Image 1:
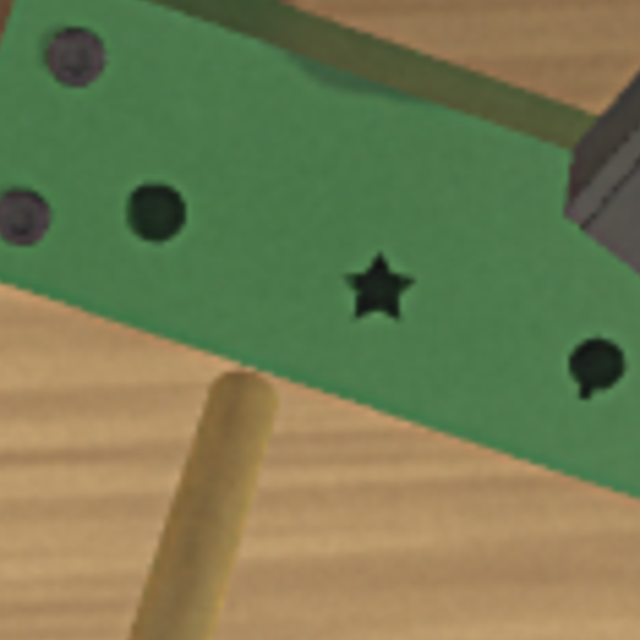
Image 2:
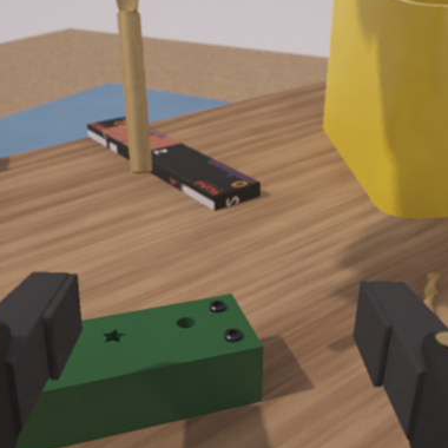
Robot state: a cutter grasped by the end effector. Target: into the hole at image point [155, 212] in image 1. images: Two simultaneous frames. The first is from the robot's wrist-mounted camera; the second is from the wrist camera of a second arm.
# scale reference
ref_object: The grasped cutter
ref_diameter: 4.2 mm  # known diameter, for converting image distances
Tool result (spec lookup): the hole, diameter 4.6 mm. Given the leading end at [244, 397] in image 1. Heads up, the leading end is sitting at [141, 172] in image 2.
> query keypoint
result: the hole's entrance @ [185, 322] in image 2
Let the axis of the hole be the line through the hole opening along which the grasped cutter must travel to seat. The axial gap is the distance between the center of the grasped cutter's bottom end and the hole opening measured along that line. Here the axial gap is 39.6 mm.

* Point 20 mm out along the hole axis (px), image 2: [181, 249]
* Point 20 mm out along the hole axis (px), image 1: [136, 293]
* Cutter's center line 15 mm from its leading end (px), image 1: [200, 541]
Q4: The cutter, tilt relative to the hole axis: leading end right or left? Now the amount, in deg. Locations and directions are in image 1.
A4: 5° right
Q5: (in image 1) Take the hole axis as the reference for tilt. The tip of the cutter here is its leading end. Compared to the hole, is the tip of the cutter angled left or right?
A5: Right.
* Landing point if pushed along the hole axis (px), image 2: [157, 333]
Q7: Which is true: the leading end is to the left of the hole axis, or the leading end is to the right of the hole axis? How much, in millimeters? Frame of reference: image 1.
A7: 8 mm right
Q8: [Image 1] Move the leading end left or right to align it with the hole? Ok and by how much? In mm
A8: 8 mm left
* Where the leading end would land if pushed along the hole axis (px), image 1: [261, 217]
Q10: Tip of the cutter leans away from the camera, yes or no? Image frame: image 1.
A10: No
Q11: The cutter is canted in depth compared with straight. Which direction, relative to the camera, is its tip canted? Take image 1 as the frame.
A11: Toward the camera
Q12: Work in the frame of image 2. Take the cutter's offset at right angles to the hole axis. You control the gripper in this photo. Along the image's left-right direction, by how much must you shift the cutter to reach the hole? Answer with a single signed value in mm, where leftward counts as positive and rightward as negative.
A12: -7 mm
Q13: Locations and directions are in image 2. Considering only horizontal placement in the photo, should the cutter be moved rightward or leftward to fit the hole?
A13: It should be moved rightward.
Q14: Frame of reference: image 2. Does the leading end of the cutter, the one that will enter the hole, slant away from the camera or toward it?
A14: toward
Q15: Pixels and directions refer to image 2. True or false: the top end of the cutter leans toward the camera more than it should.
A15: False
